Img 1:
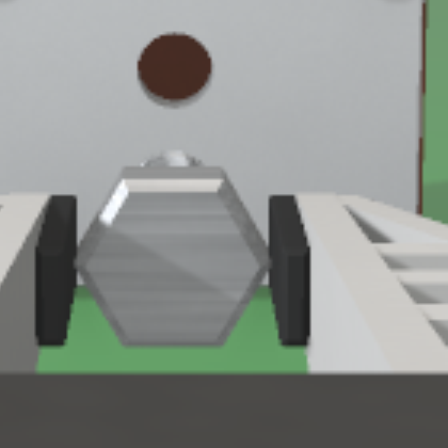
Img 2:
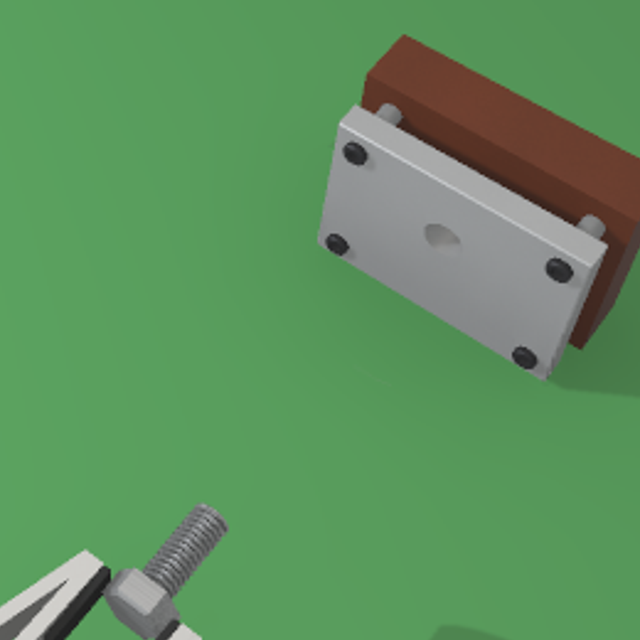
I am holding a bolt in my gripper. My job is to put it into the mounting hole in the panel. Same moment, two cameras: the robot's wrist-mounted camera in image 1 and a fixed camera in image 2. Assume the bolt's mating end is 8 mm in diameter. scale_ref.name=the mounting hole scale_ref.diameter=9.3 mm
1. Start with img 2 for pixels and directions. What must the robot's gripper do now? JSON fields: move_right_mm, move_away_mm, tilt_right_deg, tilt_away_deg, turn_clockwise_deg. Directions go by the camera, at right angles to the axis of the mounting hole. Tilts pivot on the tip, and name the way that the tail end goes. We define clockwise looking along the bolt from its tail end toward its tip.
{"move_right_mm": 0.5, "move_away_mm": 0.2, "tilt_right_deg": 0, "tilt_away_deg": 0, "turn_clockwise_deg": 0}
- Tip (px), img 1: (172, 196)
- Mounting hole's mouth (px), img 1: (174, 70)
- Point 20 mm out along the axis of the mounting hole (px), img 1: (175, 93)
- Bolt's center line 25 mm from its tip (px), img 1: (172, 264)
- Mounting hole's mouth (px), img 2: (443, 240)
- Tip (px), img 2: (212, 517)
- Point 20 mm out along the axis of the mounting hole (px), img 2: (392, 301)
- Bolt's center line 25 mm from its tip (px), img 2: (132, 614)
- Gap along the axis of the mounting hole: 82.9 mm
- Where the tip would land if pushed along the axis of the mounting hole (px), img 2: (441, 238)
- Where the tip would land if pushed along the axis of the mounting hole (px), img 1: (171, 68)
